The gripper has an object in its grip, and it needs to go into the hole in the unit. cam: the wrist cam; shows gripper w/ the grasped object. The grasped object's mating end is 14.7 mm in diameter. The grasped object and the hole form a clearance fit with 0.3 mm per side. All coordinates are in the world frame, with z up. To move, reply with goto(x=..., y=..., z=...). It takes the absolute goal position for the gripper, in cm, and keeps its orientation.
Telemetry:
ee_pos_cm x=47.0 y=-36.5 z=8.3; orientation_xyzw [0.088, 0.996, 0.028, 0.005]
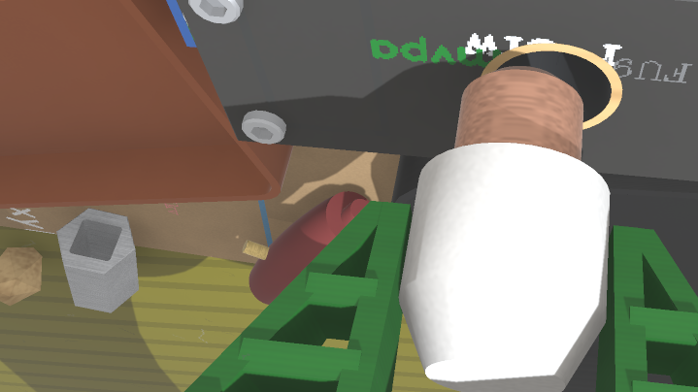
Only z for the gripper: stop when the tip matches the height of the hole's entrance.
goto(x=47.0, y=-36.5, z=8.1)
